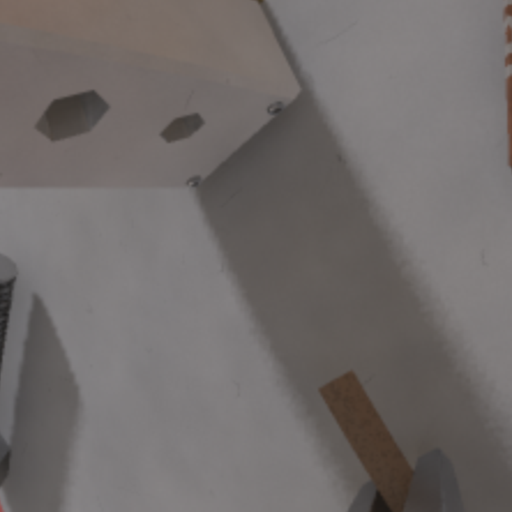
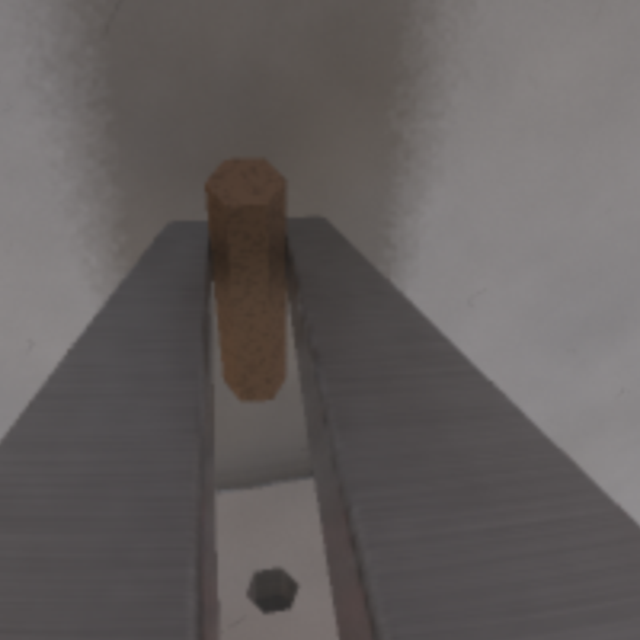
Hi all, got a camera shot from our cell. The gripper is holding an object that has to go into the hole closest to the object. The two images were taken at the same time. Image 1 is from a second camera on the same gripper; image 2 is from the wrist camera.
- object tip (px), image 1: (335, 380)
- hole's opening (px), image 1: (182, 128)
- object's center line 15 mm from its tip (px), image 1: (371, 442)
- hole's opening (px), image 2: (272, 590)
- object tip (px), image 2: (255, 378)
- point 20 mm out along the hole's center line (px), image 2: (271, 551)
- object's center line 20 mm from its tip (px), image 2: (250, 292)
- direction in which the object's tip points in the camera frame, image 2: [-0.05, 0.74, 0.67]
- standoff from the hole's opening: 62.6 mm
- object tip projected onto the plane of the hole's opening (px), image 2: (262, 548)
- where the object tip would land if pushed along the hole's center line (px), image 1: (212, 131)
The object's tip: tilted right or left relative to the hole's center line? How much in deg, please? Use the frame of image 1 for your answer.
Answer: 1° left
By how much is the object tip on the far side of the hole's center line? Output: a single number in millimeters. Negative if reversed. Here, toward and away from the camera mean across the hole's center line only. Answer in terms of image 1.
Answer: 7.8
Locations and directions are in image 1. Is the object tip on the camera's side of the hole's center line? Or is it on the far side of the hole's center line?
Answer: far side
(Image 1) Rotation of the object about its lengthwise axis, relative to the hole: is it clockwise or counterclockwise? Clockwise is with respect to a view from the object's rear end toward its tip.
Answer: clockwise
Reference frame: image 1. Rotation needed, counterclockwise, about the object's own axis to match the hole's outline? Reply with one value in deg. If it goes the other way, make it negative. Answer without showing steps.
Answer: 7
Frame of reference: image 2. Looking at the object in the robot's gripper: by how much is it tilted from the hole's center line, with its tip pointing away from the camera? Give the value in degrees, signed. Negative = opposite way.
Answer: 0
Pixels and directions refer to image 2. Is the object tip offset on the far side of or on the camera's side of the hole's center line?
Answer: far side
